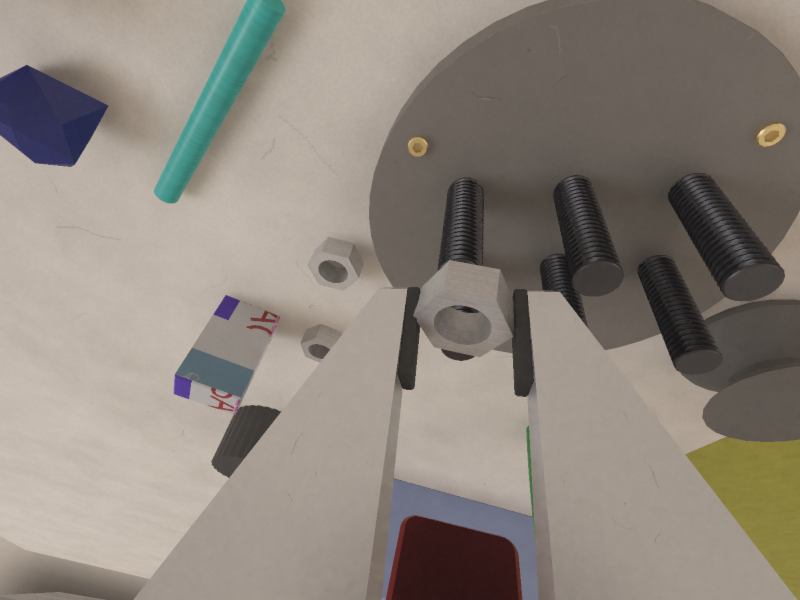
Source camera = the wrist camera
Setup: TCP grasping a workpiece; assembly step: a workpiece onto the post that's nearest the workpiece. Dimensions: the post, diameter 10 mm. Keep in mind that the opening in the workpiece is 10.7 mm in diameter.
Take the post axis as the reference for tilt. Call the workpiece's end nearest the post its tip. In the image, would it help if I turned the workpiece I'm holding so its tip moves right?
No
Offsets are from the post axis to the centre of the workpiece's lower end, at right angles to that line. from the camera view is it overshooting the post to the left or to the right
to the right
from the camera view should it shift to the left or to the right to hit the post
to the left
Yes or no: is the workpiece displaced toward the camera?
Yes
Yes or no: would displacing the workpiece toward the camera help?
No
